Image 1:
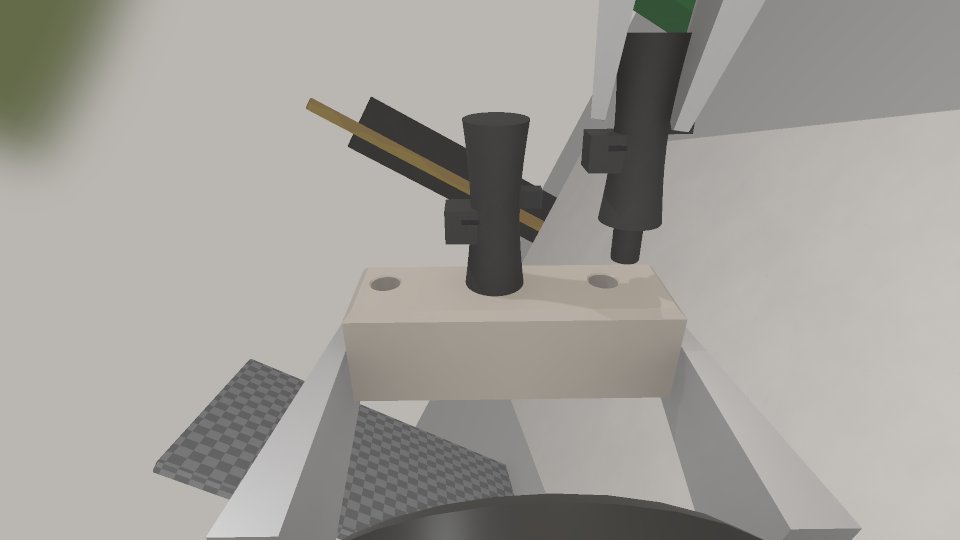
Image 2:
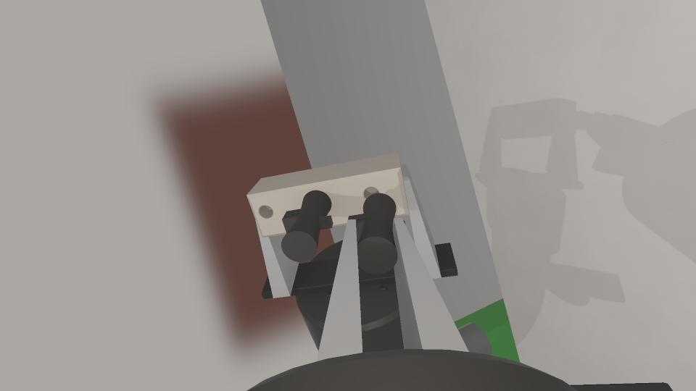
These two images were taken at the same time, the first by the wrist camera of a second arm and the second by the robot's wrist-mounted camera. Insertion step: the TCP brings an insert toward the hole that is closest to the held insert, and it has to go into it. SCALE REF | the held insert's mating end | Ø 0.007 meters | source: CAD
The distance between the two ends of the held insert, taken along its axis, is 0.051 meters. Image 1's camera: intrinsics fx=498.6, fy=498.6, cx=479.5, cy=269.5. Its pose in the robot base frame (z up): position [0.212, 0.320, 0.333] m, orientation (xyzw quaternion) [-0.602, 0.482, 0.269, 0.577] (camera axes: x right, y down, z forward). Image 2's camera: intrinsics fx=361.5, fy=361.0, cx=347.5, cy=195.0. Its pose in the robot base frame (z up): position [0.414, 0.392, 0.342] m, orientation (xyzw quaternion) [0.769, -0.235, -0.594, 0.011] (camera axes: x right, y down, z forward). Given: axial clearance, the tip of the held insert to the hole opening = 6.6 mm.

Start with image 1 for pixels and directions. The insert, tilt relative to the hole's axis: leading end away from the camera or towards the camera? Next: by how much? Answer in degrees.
towards, 3 degrees

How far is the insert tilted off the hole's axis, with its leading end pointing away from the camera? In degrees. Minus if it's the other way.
-3

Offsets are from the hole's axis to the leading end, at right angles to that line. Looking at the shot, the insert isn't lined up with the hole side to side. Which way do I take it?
Left

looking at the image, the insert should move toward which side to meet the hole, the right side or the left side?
the left side
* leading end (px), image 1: (624, 258)
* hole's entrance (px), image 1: (603, 280)
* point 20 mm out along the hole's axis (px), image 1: (612, 207)
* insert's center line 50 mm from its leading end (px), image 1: (652, 40)
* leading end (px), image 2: (380, 199)
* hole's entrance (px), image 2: (371, 194)
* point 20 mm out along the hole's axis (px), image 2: (369, 212)
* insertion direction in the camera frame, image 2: [0.10, -0.41, 0.91]
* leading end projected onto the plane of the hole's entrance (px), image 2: (380, 194)
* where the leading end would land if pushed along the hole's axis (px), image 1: (621, 281)

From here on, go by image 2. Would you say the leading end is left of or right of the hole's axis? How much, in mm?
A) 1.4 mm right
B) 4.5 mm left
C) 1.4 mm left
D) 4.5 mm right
D

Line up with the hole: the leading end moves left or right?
left
